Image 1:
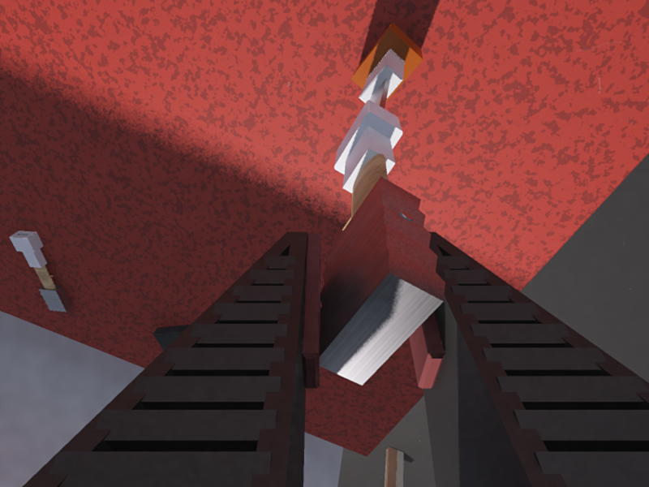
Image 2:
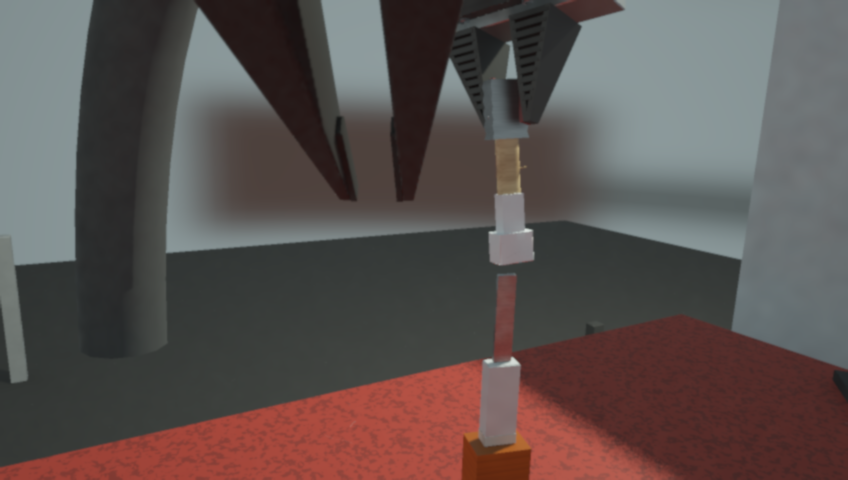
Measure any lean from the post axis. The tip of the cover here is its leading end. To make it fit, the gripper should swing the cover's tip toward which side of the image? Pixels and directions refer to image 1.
Right
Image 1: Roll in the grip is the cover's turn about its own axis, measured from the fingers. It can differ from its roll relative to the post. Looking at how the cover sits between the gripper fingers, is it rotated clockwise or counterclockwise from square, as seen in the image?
Clockwise
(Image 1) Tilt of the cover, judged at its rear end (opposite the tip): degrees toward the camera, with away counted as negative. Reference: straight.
3°
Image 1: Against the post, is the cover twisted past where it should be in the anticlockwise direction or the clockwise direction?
anticlockwise
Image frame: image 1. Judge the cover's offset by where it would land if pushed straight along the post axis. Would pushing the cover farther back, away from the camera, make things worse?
Yes
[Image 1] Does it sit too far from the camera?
Yes.
